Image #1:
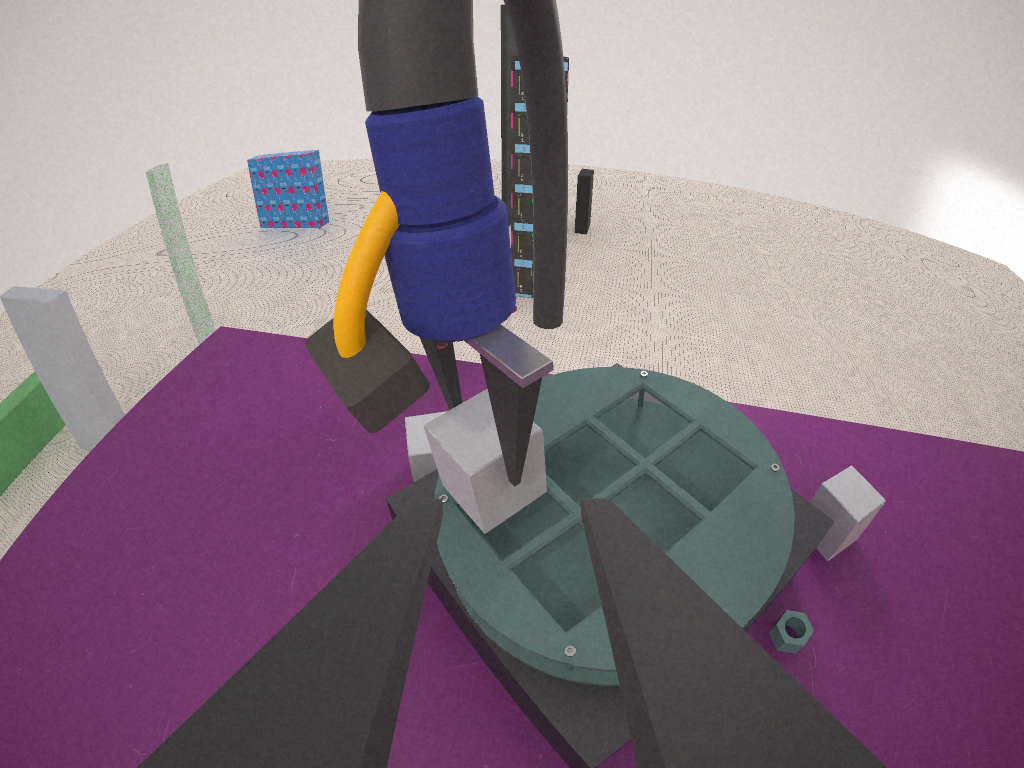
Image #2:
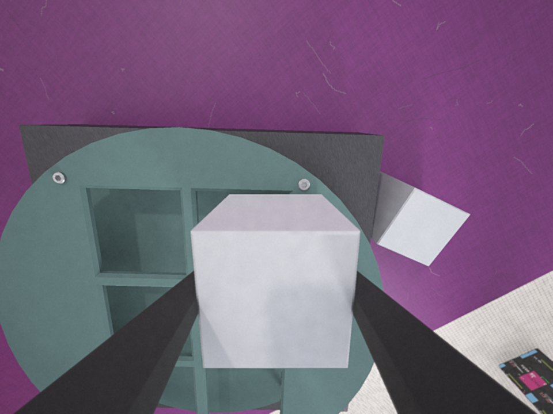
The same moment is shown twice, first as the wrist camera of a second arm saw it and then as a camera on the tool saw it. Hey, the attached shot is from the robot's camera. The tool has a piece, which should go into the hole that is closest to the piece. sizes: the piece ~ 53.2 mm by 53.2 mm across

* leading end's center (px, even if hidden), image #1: x=493, y=489
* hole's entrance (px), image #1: x=512, y=507
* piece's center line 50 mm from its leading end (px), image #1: x=484, y=443
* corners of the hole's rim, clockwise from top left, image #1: x=456, y=502, x=520, y=463, x=569, y=512, x=502, y=557
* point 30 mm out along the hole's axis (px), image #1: x=507, y=482
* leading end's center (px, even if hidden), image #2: x=275, y=237
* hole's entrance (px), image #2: x=242, y=237
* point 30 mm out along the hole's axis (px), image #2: x=233, y=259
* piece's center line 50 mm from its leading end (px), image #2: x=275, y=282
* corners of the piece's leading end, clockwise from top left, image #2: x=231, y=195, x=319, y=195, x=315, y=275, x=235, y=275
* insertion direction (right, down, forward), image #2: [0.00, -0.24, 0.97]
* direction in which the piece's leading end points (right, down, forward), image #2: [0.00, -0.24, 0.97]
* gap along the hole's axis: 1 mm
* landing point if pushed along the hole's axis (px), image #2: x=275, y=236
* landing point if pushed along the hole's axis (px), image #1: x=494, y=490
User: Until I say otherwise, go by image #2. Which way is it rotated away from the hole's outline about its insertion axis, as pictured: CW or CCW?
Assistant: CCW
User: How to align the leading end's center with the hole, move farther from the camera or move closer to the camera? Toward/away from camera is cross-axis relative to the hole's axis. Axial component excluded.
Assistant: farther
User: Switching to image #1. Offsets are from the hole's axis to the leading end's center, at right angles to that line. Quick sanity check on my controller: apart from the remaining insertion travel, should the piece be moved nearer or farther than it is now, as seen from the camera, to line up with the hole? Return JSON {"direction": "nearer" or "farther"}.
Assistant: {"direction": "nearer"}
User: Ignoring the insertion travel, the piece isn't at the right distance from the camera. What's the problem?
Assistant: It's too far from the camera.
